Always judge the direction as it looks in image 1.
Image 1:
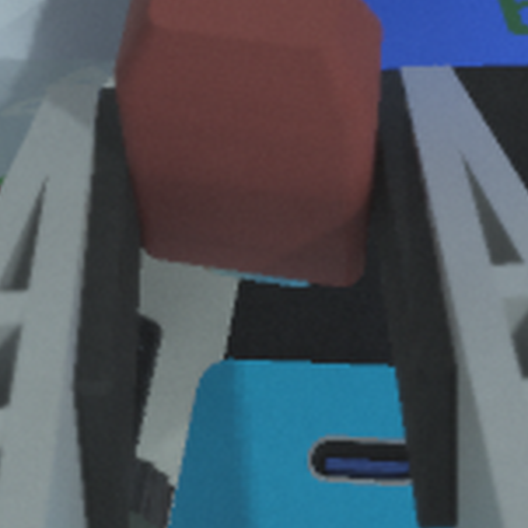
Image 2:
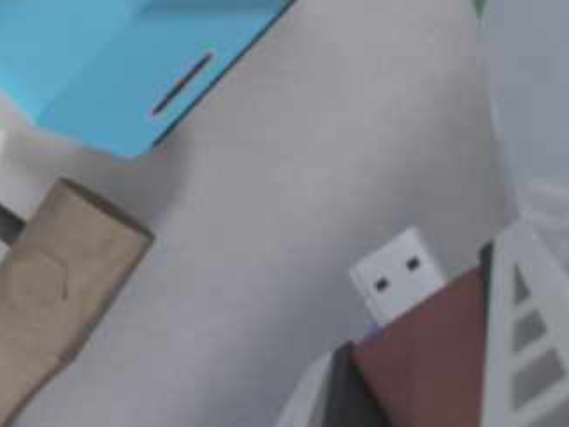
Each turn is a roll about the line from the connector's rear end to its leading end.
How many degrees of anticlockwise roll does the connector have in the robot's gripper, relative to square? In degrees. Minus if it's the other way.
-12
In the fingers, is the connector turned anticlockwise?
No
